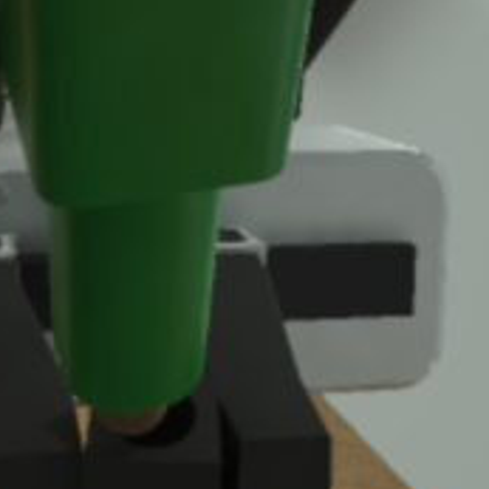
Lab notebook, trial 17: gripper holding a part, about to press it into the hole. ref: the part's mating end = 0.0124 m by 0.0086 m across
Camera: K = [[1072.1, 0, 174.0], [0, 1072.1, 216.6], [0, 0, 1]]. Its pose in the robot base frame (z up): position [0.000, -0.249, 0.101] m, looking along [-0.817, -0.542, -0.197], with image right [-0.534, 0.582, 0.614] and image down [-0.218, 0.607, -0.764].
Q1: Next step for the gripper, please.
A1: Swing the part's tail end 2° left and 21° farther from the camera, pivoting on its tip. Roll it 16° clockwise, as seen from its tail end. Move the part 3.0 mm right and 1.2 mm closer to the camera. Then guide it straight in.
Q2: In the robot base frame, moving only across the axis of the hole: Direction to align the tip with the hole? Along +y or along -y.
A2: +y
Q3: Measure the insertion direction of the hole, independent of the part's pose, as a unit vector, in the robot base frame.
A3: [-0.51, 0.36, -0.78]
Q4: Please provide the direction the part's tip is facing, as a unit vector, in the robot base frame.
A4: [-0.69, 0.04, -0.72]
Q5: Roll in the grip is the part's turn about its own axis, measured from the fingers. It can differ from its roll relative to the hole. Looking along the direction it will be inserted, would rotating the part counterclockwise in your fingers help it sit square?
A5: No
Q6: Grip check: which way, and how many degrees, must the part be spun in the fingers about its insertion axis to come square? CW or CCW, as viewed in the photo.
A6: CW 15°
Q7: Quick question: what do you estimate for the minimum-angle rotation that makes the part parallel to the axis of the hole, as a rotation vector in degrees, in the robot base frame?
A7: [13, -10, -13]
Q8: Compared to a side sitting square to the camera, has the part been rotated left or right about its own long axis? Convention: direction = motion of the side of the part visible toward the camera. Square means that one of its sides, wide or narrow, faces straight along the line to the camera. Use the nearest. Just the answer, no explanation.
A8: Right
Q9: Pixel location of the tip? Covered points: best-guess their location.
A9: [125, 389]
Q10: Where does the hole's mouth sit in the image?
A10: [153, 413]
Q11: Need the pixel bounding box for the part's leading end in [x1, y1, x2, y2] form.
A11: [85, 346, 165, 435]
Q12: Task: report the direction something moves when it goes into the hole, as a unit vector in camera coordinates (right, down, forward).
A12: [0.00, 0.93, 0.38]
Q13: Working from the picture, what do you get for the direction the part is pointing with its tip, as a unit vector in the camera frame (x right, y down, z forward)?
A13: [-0.05, 0.73, 0.68]
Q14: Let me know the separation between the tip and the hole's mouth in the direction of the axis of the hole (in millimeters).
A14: 2.3
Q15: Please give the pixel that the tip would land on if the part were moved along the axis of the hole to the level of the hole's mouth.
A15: [125, 407]
